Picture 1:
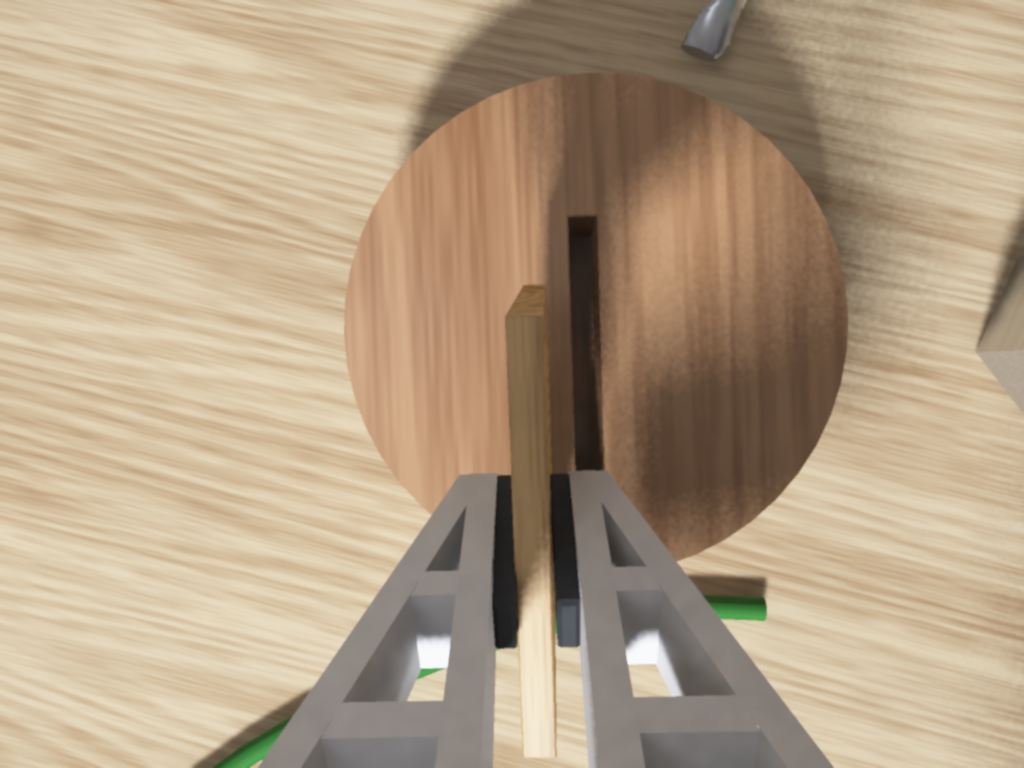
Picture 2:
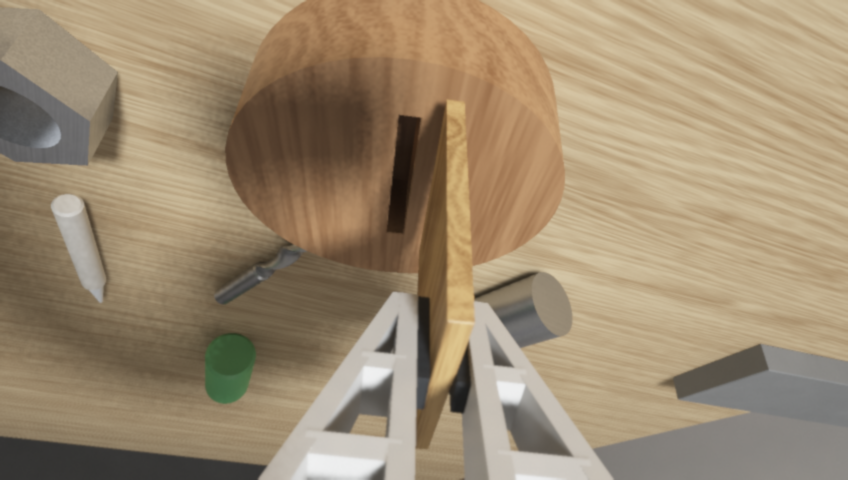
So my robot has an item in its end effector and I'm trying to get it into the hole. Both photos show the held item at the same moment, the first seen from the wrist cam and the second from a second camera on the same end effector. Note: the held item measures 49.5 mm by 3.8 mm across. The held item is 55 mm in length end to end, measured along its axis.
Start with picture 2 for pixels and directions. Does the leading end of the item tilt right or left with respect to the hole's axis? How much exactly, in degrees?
Left, 1°
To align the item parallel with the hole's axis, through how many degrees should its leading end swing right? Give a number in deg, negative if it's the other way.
+1
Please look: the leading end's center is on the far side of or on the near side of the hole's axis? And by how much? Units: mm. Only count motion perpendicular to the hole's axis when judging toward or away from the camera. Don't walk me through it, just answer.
Near side, 12 mm
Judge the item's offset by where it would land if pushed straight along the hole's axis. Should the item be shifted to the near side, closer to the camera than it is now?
No
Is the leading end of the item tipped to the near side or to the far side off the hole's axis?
Far side
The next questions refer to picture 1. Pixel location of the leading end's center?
(539, 426)
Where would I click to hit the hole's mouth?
(586, 353)
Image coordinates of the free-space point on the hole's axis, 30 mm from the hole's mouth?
(595, 348)
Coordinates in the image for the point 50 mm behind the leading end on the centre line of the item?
(533, 531)
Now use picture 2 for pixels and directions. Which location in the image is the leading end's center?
(438, 186)
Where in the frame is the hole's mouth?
(401, 184)
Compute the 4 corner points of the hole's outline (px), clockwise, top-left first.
(398, 115), (421, 118), (403, 234), (386, 232)
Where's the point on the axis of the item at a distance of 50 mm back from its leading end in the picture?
(436, 372)
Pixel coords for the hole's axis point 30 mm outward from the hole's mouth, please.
(391, 279)
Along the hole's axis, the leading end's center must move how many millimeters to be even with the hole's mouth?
10 mm
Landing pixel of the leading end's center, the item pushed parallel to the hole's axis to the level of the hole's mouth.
(439, 157)
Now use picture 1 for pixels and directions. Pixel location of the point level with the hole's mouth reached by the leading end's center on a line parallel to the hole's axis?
(540, 422)
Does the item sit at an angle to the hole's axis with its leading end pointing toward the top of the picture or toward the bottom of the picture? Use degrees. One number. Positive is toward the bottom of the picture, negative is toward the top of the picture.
-10
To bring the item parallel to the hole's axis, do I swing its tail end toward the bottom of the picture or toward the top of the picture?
Up
